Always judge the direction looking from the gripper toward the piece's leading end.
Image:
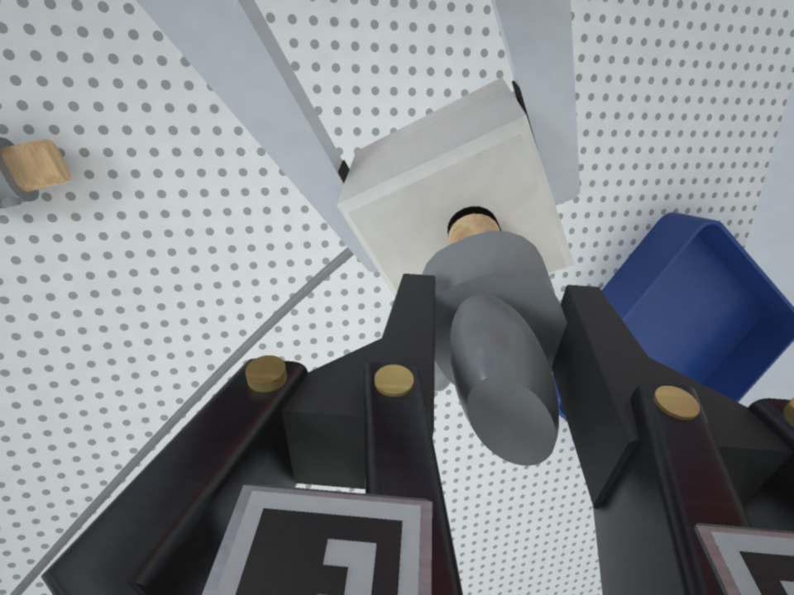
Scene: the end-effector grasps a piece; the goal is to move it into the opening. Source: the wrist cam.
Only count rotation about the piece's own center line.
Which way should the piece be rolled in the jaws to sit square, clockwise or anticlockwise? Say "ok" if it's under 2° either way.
Clockwise

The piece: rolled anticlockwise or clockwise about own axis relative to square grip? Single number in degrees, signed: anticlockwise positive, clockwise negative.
29
